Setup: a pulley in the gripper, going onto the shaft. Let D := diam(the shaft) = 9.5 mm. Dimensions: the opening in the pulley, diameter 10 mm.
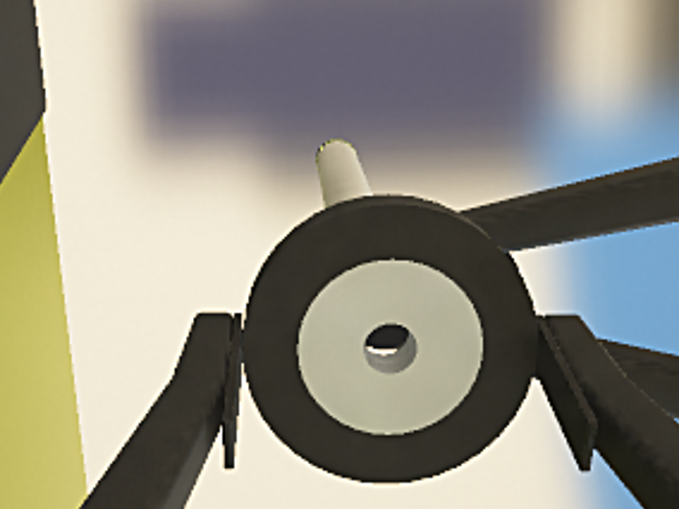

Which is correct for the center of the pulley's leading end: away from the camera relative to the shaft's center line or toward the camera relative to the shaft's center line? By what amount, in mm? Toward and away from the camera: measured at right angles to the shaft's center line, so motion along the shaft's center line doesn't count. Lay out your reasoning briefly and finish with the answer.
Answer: Leading end at (384, 330), shaft at (383, 328)
Gap along the axis ≈ 1.4 mm
Pushed straight on, it lands at (383, 327)
Its miss has a component of 0.7 px toward the camera
Scale that way ≈ 4.67 px/mm
Offset = 0.7 / 4.67 = 0.1 mm
=> Toward, 0.1 mm

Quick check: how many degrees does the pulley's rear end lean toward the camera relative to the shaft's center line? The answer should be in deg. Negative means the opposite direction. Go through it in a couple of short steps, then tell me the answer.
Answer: If it were straight, the pulley would be seen about 24° from end-on
It's seen about 22° from end-on
Its rear end leans 24 - 22 = 2° toward the camera, so its leading end points away from the camera
=> 2

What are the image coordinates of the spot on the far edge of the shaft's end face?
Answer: (389, 349)

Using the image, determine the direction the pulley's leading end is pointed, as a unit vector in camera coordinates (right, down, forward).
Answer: [-0.01, -0.20, 0.98]

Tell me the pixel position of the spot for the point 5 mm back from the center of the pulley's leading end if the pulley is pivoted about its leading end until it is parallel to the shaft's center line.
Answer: (386, 341)
